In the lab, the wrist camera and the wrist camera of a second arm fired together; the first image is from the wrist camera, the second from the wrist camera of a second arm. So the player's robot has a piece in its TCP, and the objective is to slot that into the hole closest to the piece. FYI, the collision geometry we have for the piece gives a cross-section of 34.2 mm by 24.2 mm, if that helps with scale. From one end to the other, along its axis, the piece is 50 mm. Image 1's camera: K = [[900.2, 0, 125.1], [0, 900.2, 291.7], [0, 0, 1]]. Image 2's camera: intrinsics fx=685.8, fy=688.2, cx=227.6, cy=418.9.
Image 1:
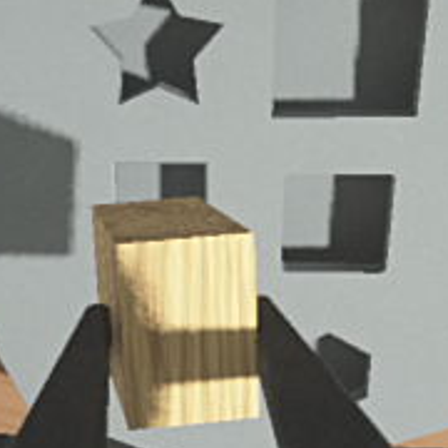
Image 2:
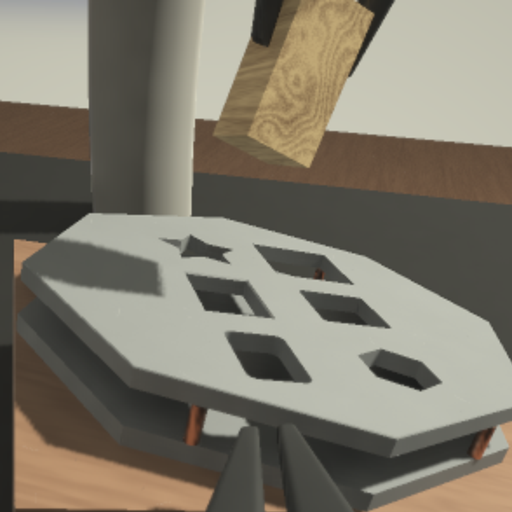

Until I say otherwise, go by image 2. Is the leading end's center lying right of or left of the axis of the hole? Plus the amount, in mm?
1 mm left
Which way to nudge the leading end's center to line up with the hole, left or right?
right
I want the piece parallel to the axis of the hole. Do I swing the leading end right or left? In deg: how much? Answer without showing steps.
9 deg right
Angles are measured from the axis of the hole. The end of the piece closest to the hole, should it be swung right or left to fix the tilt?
It should be swung right.
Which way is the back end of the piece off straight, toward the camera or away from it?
Away from the camera, by 16°.
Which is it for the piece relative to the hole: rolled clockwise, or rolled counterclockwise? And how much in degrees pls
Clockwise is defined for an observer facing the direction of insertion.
1 deg counterclockwise
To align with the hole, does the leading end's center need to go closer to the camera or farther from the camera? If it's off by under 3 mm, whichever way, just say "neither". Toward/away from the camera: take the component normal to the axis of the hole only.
closer
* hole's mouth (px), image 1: [160, 223]
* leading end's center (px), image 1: [148, 274]
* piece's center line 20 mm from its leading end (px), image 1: [163, 294]
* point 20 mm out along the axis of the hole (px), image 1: [154, 251]
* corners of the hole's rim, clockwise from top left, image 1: [113, 163], [205, 163], [205, 280], [119, 279]
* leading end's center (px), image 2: [258, 150]
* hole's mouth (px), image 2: [227, 294]
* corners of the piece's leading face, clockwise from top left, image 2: [212, 135], [247, 135], [309, 168], [268, 164]
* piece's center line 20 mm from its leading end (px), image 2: [282, 92]
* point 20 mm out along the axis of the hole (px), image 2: [240, 241]
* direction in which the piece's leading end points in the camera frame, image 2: [-0.39, 0.89, 0.22]
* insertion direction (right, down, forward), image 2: [-0.23, 0.84, 0.50]
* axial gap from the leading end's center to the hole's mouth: 50 mm
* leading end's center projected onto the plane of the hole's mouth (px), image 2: [226, 286]
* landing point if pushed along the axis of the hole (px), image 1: [164, 199]
